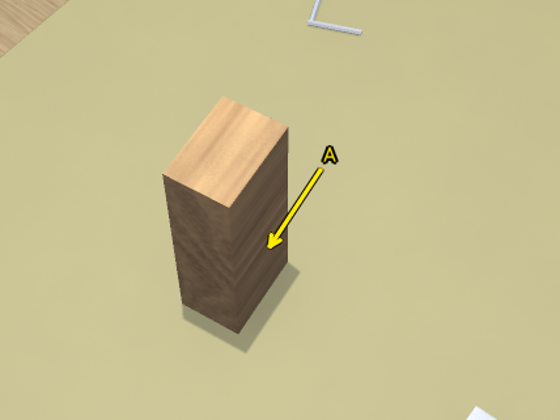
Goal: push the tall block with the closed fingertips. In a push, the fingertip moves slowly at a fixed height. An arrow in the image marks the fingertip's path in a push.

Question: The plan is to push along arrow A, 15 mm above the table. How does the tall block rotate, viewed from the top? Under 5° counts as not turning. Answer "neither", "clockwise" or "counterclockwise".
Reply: clockwise

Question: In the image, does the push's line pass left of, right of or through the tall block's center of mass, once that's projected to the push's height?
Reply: Right of it

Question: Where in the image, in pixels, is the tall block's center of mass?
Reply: (231, 221)

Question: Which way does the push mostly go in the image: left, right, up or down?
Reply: down

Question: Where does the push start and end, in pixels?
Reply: From (320, 169) to (270, 246)
